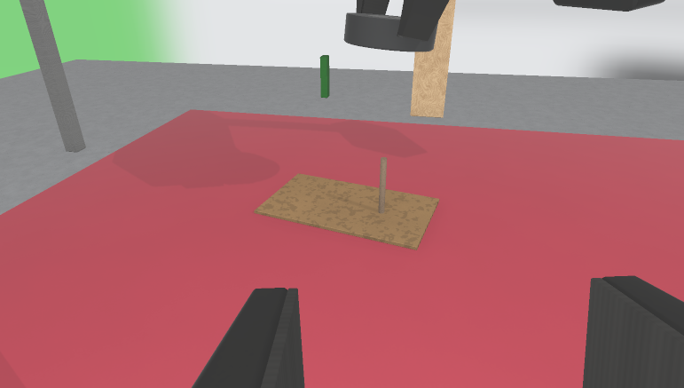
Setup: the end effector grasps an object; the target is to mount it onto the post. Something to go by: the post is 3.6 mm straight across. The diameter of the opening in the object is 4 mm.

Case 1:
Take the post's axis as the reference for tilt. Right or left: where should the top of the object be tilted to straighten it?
left
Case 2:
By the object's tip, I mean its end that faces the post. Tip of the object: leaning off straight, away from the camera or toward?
Toward
